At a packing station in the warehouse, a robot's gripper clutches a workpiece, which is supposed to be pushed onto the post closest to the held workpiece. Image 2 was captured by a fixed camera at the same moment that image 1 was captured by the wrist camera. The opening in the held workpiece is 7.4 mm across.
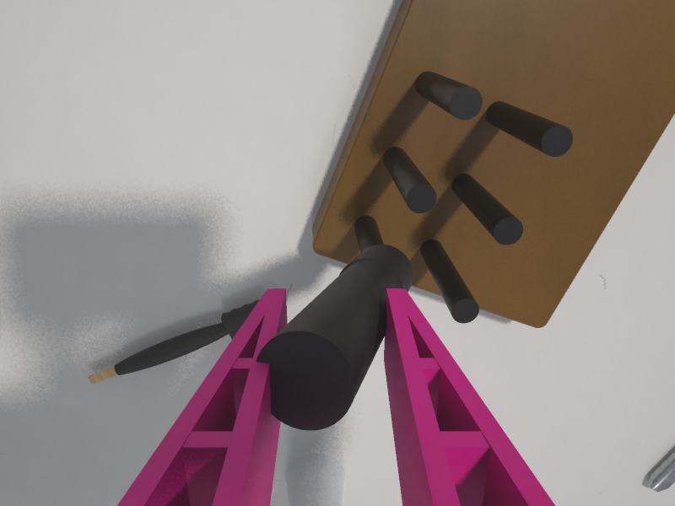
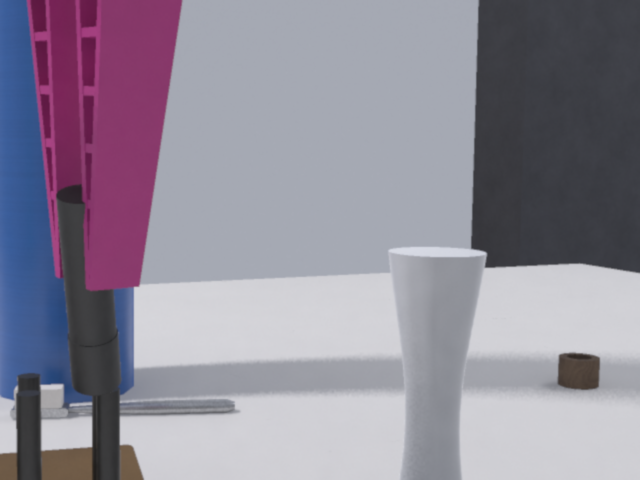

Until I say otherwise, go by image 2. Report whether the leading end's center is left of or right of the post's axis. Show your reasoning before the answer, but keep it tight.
Leading end at [96, 382], post at [108, 389]
Gap along the axis ≈ 2.5 mm
Pushed straight on, it lands at [96, 391]
Its miss has a component of 11.1 px left
Scale that way ≈ 3.54 px/mm
Offset = 11.1 / 3.54 = 3.1 mm
So: left
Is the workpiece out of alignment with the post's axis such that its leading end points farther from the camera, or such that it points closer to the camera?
farther
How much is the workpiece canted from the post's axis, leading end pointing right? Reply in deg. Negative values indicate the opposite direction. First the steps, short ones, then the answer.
Leading end at [96, 382]
50 mm back along its center line: [84, 225]
If it were straight, that would be at [95, 209]
The difference has a component of 11.0 px left
At about 3.75 px/mm, that's 11.0 / 3.75 = 2.9 mm
Its tail end leans asin(2.9 / 50) = 3° that way, so its leading end points right
So: 3
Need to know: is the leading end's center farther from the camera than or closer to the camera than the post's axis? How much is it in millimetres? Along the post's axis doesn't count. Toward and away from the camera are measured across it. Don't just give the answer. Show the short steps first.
Image 2: leading end at [96, 382], post at [108, 389]
Image 1: leading end at [382, 273], post at [382, 283]
Let g be the gap along the axis, d the offset away from image 2's camera, and s the offset to the right in image 2
s ≈ -3.1 mm
In image 2 it looks 2.0 mm out along the axis: 0.97 g + 0.24 d = 2.0
In image 1 it looks 0.7 mm across the axis (right is positive): 0.75 d - 0.66 s = 0.7
Solving: g = 2.5 mm, d = -1.8 mm
So: 1.8 mm closer
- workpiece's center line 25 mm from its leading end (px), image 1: [360, 304]
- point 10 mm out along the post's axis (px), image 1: [388, 303]
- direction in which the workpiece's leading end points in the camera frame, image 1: [0.25, -0.17, 0.95]
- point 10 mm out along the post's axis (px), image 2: [107, 355]
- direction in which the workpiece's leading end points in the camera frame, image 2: [-0.04, 0.90, 0.44]
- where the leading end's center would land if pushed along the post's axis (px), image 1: [381, 269]
